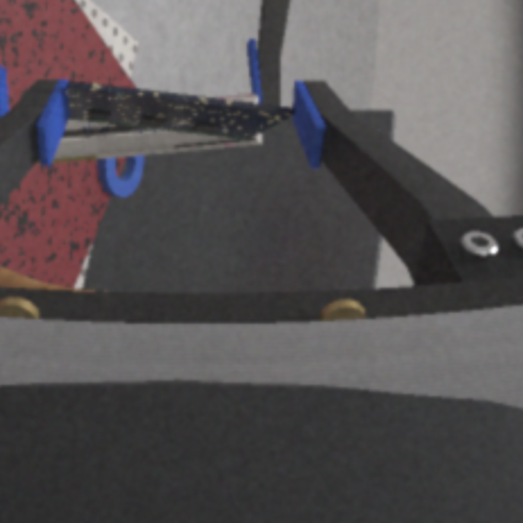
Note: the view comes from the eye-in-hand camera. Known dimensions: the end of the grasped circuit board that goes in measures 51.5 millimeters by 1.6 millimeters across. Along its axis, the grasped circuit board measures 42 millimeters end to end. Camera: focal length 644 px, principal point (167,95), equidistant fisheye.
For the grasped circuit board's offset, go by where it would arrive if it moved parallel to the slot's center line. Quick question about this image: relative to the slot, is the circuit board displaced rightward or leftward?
It's displaced rightward.
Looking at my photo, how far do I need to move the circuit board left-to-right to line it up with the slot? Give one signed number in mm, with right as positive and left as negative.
-3 mm
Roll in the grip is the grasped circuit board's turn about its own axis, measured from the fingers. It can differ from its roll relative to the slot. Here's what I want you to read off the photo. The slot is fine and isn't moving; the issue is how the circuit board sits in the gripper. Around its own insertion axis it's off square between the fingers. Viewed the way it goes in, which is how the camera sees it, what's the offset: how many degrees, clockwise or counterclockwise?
5 degrees clockwise
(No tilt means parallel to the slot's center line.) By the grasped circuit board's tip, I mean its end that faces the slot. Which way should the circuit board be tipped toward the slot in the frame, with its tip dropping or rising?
rising
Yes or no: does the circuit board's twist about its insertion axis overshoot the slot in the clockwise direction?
Yes
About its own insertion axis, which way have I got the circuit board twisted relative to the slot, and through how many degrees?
Clockwise, through 12 degrees.
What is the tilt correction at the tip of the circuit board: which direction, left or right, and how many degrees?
Right, 10°
